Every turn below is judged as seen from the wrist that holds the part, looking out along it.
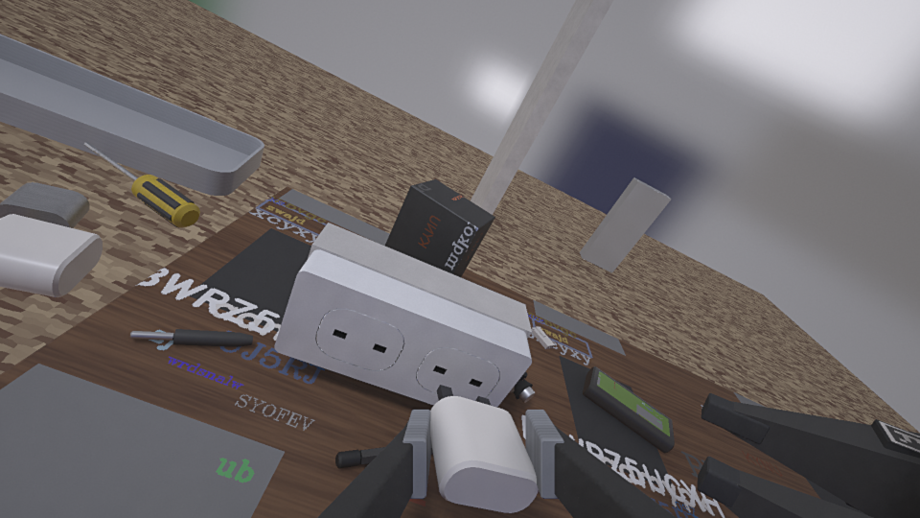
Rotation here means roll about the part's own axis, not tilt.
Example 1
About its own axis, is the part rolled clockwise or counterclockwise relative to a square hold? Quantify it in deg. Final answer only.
Clockwise, 27°
